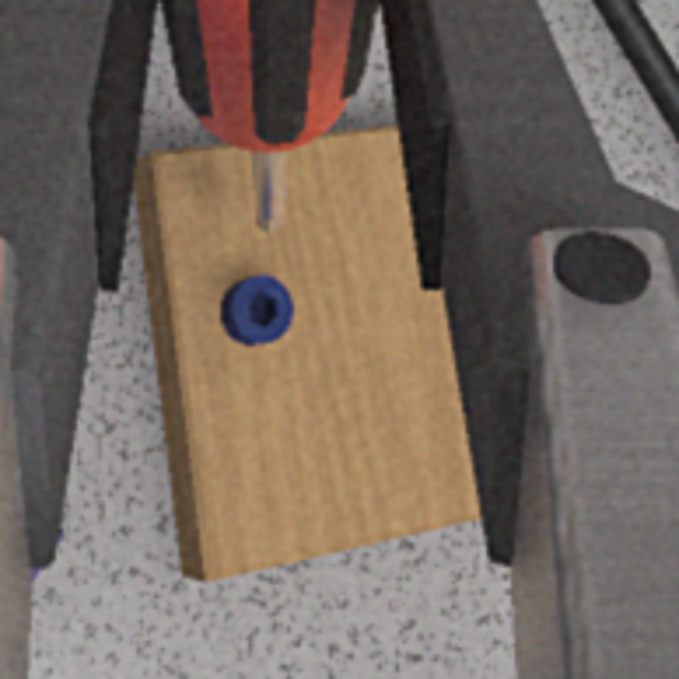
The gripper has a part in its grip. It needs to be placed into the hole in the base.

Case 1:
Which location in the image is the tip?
(268, 219)

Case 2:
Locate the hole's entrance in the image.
(263, 308)

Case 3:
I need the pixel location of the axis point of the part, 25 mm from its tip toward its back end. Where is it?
(268, 183)

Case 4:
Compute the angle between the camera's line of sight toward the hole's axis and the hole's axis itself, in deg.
21

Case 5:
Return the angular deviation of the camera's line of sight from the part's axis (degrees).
11

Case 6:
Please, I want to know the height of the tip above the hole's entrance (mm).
12

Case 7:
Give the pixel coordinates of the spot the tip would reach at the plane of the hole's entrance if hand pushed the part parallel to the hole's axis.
(242, 229)

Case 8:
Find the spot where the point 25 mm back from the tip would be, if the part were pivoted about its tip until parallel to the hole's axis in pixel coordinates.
(331, 194)

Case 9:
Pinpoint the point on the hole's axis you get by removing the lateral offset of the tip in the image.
(290, 302)

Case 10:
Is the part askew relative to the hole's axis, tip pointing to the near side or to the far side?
far side

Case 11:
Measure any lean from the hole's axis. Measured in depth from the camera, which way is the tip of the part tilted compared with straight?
Away from the camera

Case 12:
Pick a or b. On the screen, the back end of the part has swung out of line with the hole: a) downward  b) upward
b

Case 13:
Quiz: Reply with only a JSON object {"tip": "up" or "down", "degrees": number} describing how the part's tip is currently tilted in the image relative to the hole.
{"tip": "down", "degrees": 9}

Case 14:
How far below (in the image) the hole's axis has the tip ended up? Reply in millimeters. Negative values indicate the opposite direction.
-13

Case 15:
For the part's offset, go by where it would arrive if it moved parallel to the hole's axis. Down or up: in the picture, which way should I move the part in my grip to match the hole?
down

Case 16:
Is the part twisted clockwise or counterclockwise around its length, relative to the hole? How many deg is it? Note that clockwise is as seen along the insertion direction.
Hard to tell from this view: somewhere between 33° clockwise and 2° clockwise. A closer look or another angle would help.
